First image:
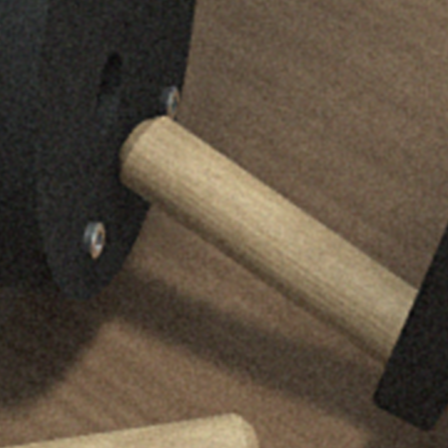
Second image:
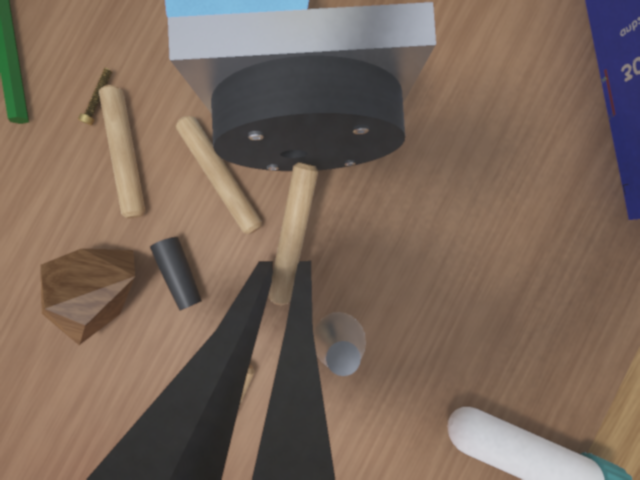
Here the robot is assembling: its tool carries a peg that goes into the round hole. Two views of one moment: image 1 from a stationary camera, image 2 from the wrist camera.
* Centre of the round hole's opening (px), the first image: (109, 92)
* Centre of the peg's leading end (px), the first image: (133, 142)
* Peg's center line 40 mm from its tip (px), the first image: (390, 321)
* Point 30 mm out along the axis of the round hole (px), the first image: (345, 131)
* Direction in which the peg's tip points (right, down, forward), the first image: [-0.80, -0.58, 0.15]
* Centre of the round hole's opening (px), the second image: (293, 154)
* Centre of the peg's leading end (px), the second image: (306, 164)
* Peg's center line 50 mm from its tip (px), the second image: (283, 278)
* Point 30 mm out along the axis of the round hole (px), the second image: (298, 235)
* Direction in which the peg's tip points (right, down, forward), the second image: [0.21, -0.94, -0.28]
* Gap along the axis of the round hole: 1.5 mm
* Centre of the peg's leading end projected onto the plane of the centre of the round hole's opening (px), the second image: (306, 160)
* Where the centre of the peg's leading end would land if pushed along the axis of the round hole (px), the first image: (122, 140)

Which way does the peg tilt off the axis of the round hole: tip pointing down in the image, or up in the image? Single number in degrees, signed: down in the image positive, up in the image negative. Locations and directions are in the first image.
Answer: -24

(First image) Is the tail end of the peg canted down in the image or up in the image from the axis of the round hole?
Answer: Down

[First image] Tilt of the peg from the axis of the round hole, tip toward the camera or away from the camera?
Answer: Away

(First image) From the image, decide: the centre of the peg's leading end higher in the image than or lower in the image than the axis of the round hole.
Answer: Lower

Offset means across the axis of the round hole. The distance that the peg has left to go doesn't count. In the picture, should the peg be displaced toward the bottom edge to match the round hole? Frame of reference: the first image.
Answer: No

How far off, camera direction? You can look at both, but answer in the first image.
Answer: 9.4 mm too far from the camera.

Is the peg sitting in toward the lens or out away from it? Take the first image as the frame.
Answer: out

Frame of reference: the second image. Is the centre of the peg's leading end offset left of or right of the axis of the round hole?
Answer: Right

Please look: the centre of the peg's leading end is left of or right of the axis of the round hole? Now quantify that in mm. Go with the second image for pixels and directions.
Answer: Right, 4.8 mm
